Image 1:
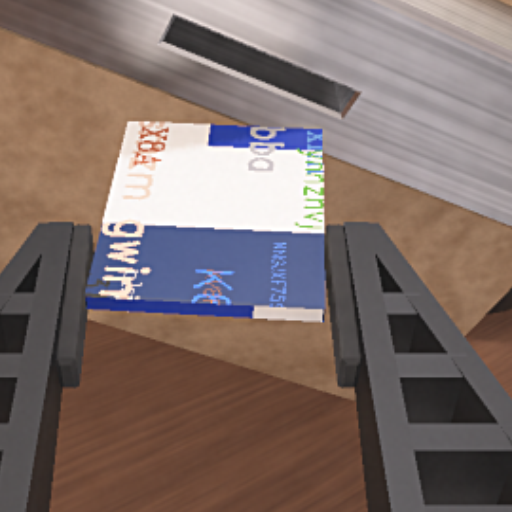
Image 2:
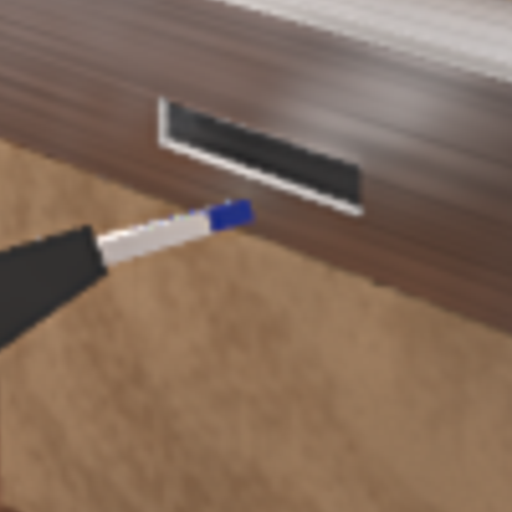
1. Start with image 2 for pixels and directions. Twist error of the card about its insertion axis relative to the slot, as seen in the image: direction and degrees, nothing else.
counterclockwise 26°
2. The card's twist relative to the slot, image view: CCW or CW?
CCW
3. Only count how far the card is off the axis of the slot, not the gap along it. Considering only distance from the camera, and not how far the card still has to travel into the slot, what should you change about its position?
Move it closer to the camera
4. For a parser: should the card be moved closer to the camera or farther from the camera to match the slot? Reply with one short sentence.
It should be moved closer to the camera.
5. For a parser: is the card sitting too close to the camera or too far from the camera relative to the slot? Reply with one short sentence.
It is too far from the camera.
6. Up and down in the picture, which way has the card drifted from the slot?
Down
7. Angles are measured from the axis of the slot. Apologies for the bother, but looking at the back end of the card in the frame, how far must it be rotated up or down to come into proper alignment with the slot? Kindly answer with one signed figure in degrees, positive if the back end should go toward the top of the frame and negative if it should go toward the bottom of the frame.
-3°
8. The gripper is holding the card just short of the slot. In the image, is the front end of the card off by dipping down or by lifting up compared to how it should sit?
down
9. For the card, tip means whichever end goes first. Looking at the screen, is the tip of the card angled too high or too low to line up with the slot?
Too low
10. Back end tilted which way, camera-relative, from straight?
Away from the camera.
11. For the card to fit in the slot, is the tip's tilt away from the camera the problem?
No
